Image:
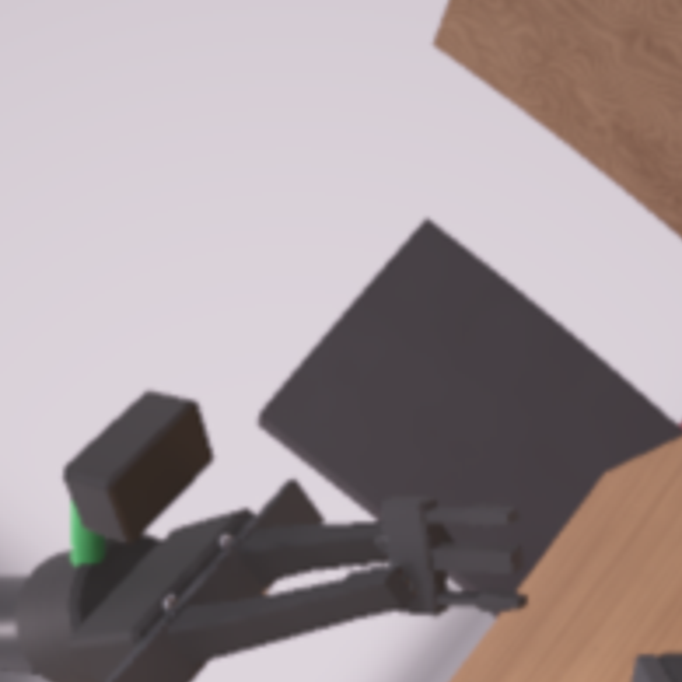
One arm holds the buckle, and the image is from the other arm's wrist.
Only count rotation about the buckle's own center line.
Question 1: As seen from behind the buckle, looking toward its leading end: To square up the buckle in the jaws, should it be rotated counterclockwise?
no

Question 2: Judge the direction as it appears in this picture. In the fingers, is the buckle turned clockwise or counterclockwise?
clockwise
